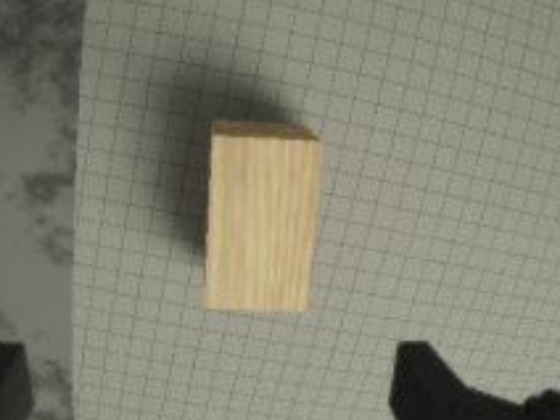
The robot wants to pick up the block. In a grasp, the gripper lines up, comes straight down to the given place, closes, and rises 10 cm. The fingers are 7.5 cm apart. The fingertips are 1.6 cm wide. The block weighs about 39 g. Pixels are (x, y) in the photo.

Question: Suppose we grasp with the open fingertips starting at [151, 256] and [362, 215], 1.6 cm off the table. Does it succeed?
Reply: Yes.
